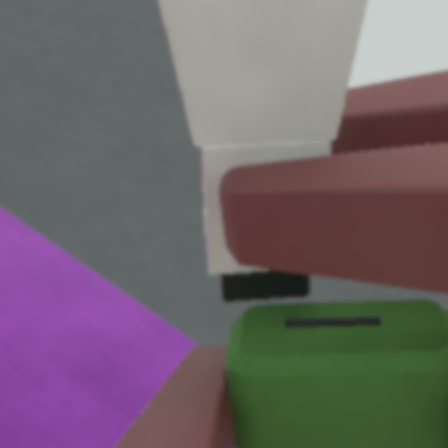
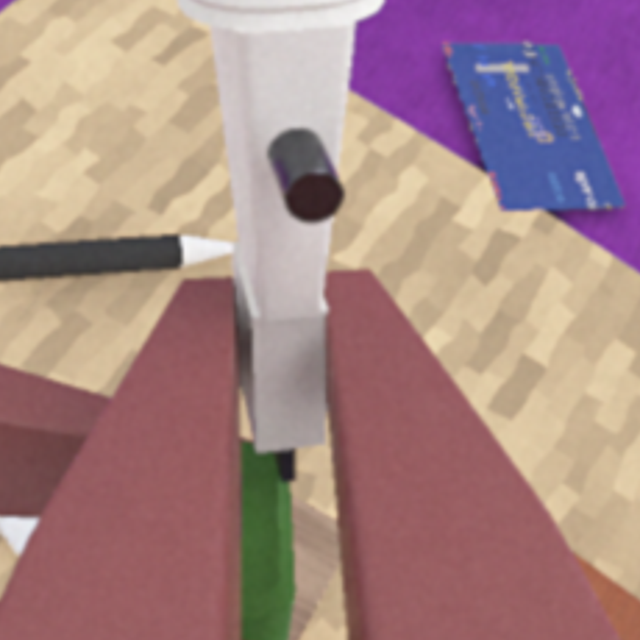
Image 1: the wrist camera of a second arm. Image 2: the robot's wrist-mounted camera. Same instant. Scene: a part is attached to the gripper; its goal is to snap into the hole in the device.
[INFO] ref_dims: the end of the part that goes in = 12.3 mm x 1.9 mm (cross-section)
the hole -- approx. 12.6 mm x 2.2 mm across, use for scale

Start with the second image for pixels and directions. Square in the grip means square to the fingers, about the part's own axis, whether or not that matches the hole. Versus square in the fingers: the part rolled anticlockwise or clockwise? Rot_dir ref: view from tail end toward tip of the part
anticlockwise
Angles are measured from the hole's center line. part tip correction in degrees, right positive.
-5.7
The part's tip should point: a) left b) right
a
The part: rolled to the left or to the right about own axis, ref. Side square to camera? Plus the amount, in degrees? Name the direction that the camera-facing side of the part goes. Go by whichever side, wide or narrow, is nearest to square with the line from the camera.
8.9° right
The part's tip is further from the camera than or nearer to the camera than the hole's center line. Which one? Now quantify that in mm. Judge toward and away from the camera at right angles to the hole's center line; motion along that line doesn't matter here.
10 mm further
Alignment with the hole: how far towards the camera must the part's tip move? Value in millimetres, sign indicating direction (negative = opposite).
10
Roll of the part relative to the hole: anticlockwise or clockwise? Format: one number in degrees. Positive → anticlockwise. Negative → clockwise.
8.2
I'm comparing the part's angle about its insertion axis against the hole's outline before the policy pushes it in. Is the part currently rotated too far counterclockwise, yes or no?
Yes.
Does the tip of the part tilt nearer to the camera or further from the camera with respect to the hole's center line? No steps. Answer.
further
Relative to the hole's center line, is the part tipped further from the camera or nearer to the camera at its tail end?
nearer
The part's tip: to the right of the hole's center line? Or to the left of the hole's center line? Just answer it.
right
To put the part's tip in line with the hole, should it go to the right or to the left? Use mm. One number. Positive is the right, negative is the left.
-5
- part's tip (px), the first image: (265,296)
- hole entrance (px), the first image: (333,322)
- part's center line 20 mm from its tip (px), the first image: (264,170)
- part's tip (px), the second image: (280,451)
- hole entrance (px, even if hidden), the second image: (230,503)
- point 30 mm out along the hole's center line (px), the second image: (250,277)
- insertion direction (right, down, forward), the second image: [-0.04, 0.83, 0.55]
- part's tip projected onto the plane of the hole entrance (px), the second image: (279,458)
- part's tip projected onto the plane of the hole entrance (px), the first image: (266,302)
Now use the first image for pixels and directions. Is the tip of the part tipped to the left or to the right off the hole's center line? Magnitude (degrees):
3.5° left
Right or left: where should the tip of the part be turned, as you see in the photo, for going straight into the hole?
right
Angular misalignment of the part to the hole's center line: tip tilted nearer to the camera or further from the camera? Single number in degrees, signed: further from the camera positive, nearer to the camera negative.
6.2
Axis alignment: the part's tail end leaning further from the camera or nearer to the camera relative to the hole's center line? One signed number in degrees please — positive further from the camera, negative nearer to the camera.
-6.2
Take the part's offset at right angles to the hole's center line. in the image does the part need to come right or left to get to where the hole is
right
